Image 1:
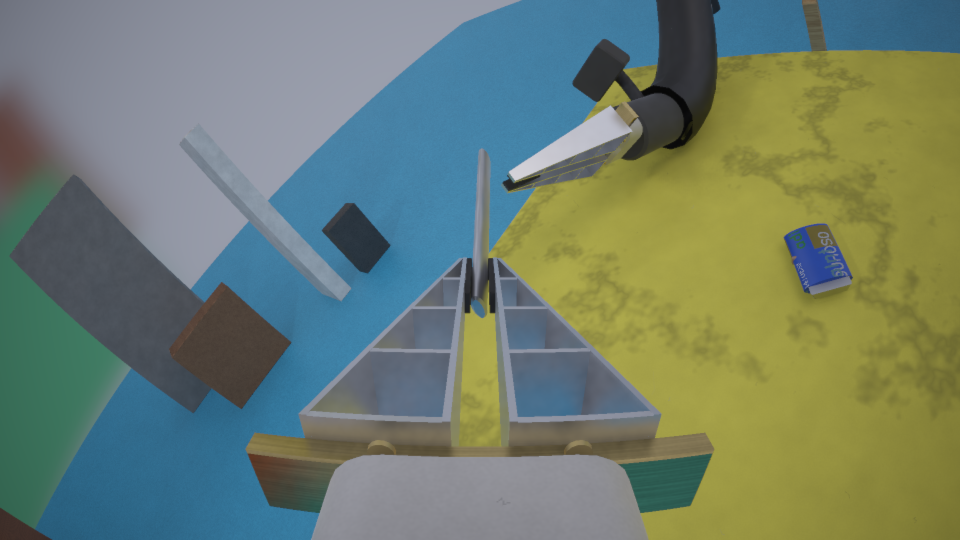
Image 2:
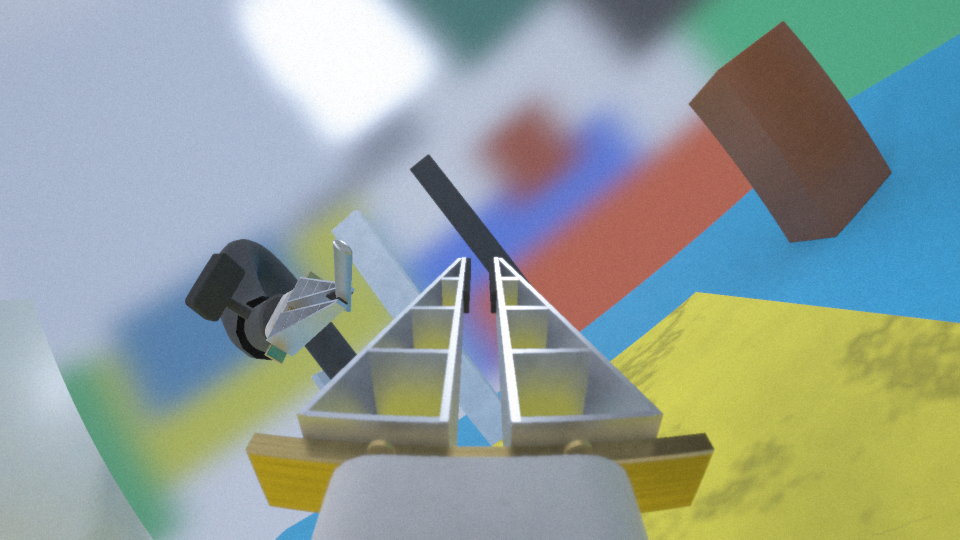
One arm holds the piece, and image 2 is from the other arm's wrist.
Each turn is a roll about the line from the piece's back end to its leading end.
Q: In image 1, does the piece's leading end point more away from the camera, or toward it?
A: Away
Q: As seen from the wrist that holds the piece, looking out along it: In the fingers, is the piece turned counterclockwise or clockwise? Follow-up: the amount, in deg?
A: Counterclockwise, 14°
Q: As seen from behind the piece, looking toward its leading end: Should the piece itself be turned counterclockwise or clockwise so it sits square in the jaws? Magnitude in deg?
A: Clockwise, 14°
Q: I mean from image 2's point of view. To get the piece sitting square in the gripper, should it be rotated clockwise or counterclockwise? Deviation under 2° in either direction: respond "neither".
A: Counterclockwise
